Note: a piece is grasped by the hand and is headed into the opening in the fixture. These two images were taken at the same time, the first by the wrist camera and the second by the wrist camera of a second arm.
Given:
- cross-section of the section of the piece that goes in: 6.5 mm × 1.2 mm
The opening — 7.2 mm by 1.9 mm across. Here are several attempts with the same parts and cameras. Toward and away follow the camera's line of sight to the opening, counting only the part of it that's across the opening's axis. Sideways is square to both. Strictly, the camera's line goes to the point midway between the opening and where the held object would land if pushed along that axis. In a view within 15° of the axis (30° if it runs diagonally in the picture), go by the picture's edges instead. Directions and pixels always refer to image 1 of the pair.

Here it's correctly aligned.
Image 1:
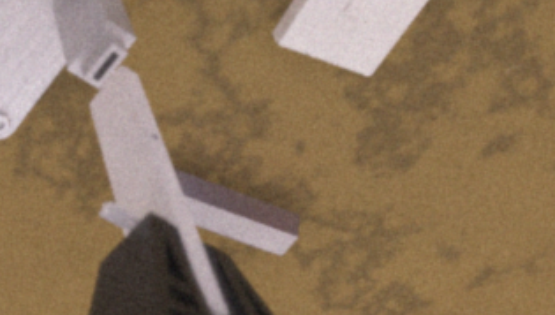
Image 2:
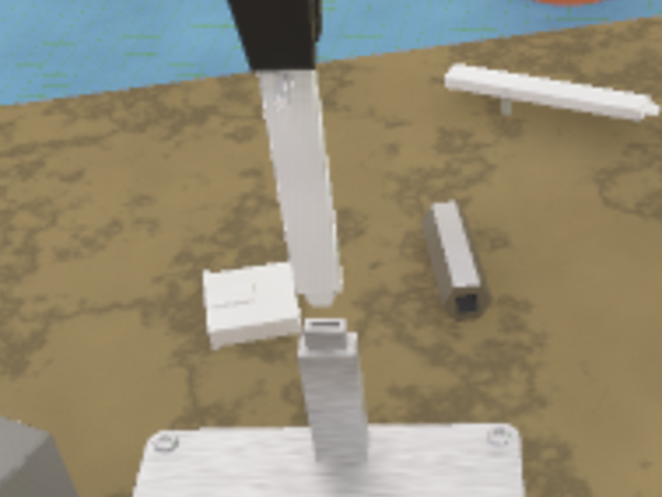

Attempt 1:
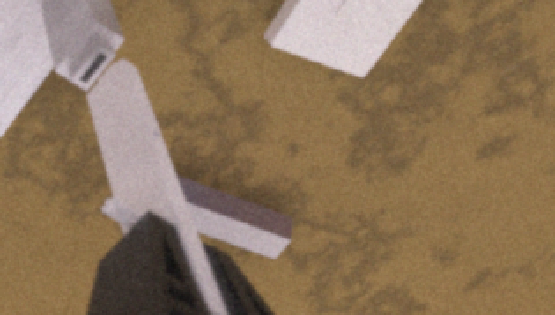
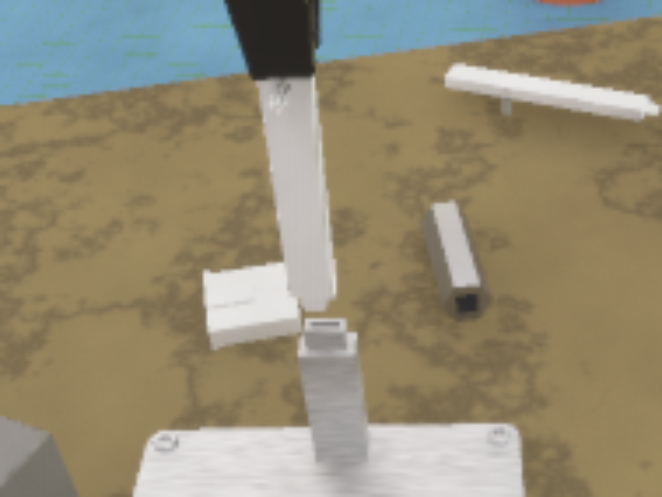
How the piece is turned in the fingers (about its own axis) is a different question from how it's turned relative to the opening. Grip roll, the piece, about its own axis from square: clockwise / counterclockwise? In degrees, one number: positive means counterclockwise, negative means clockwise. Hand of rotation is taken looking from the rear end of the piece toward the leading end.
-4
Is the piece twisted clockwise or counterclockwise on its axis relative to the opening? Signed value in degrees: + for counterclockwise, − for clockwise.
-4
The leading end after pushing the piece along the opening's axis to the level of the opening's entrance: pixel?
(106, 64)

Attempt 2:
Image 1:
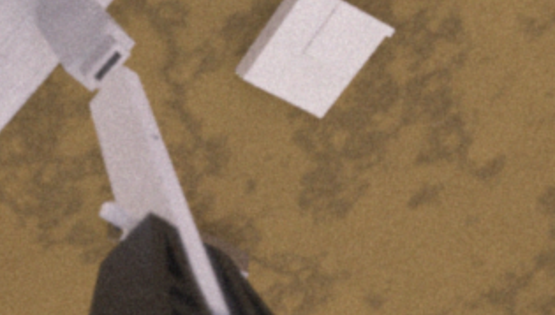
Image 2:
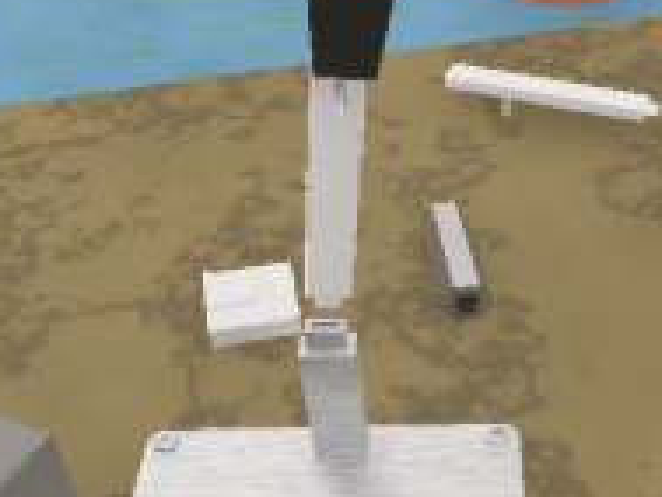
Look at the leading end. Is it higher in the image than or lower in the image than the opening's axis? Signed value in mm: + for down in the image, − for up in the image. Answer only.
+1
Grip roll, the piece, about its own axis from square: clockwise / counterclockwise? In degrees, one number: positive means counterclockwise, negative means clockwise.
0
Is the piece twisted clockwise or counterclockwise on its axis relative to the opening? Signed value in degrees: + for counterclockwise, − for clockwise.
+7
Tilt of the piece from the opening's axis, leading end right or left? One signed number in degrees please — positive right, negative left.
+6
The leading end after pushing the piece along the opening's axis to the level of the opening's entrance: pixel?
(103, 70)
